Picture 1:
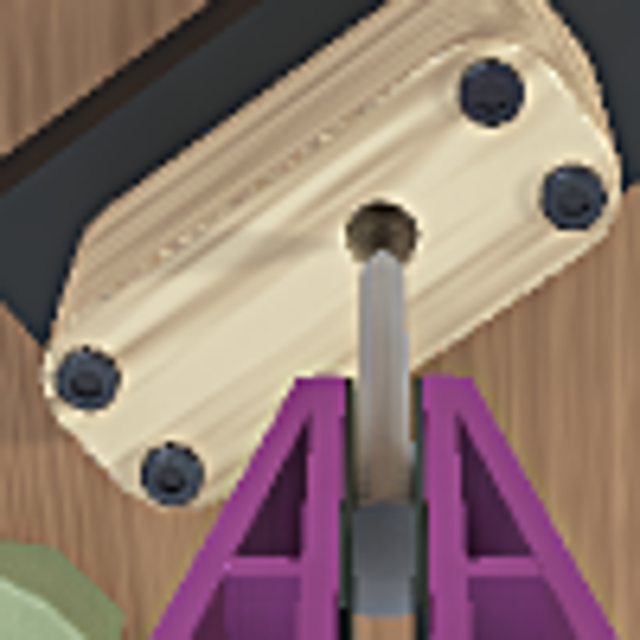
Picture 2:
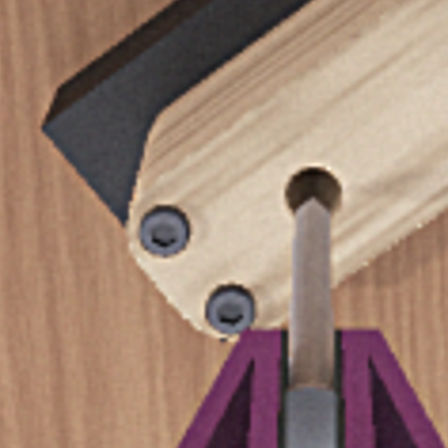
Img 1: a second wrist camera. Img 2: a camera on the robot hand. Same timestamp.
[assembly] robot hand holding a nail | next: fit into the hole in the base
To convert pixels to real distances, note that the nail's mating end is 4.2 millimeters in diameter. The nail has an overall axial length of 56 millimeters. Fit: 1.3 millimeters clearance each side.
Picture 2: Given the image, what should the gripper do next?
It's lined up and straight, so slide it straight in.
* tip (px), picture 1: x=382, y=252
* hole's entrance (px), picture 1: x=381, y=237
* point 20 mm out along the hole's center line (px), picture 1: x=380, y=326
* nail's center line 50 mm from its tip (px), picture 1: x=383, y=518
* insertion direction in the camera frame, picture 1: [0.00, -0.33, 0.94]
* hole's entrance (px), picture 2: x=313, y=195
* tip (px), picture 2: x=312, y=200
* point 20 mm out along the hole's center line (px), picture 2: x=314, y=263
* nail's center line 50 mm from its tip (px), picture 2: x=311, y=402
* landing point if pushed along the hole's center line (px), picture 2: x=312, y=192
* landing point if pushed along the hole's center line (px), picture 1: x=382, y=241
